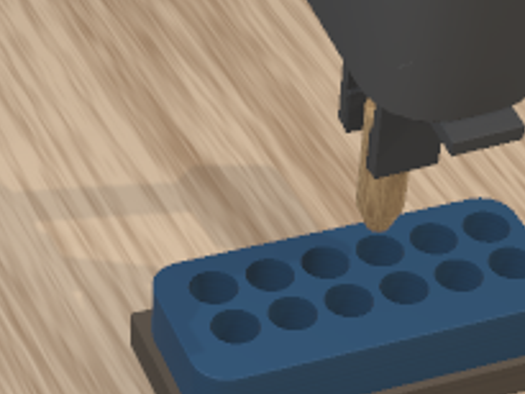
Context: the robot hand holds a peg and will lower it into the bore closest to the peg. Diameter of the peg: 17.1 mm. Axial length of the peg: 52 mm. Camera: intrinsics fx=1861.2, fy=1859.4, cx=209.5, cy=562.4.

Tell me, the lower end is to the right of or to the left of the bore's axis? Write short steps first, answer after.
Lower end at (377, 223), bore at (379, 250)
Gap along the axis ≈ 14.2 mm
Pushed straight in, it lands at (373, 254)
Its miss has a component of 5.5 px to the left
Scale that way ≈ 2.81 px/mm
Offset = 5.5 / 2.81 = 2.0 mm
Final answer: left

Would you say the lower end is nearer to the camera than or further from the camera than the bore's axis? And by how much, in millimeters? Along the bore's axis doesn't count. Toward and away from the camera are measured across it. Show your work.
Lower end at (377, 223), bore at (379, 250)
Gap along the axis ≈ 14.2 mm
Pushed straight in, it lands at (373, 254)
Its miss has a component of 4.8 px nearer to the camera
Scale that way ≈ 1.81 px/mm
Offset = 4.8 / 1.81 = 2.7 mm
Final answer: nearer, 2.7 mm
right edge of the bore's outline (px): (404, 253)
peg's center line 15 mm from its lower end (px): (381, 191)
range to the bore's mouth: 67.6 cm
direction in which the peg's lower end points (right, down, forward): [-0.01, 0.58, 0.81]
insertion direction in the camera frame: [-0.03, 0.65, 0.76]
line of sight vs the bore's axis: 51 degrees
